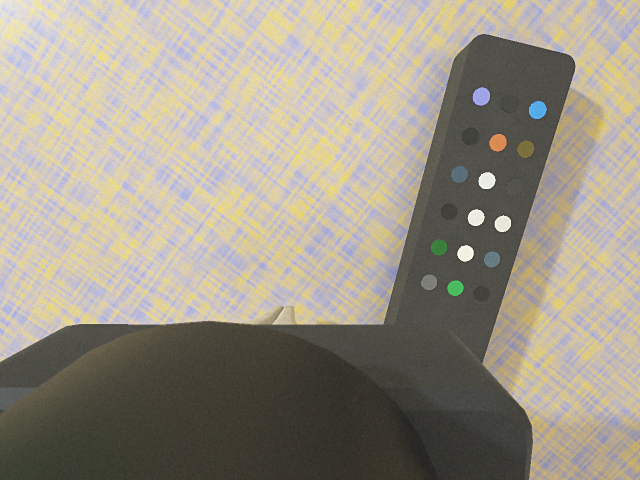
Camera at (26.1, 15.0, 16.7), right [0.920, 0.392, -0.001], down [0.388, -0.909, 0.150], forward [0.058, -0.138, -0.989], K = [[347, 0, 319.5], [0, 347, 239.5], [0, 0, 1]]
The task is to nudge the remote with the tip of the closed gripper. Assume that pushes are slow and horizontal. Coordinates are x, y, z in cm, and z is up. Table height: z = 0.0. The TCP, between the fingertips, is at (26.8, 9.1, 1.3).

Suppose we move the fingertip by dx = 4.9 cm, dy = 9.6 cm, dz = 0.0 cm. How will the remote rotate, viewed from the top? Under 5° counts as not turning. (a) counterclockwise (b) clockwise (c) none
b

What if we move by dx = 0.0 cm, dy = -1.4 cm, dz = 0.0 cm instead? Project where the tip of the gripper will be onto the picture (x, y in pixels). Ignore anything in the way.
(273, 337)

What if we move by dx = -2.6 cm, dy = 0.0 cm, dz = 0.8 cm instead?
(227, 294)

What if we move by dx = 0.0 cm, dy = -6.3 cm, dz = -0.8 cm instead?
(239, 413)
